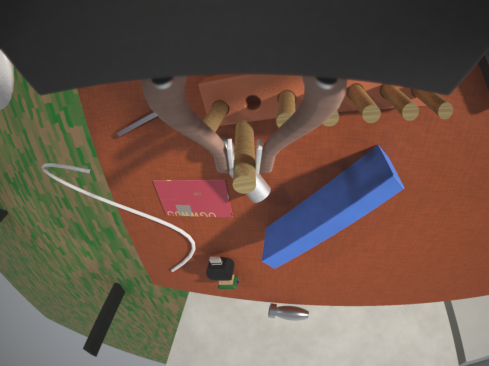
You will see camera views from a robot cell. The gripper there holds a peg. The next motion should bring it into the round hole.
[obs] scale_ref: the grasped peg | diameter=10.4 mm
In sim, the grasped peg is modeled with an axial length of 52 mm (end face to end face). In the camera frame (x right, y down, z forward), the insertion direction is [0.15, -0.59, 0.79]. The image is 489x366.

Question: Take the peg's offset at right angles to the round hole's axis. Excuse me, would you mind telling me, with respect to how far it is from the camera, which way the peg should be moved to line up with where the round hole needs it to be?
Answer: Nearer the camera
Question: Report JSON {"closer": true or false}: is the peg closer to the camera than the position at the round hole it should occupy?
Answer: {"closer": false}
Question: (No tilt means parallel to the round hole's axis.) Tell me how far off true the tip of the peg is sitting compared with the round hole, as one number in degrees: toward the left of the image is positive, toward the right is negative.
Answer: 9°
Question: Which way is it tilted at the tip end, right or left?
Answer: left
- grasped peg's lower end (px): [244, 128]
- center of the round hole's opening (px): [252, 103]
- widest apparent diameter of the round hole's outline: 16 px
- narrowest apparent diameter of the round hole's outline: 15 px
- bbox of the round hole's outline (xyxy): [244, 95, 260, 110]
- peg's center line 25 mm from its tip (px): [244, 151]
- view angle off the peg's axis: 29°
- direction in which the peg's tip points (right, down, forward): [0.00, -0.65, 0.76]
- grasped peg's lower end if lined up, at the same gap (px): [247, 118]
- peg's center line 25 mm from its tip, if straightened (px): [237, 148]
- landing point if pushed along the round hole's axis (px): [250, 111]
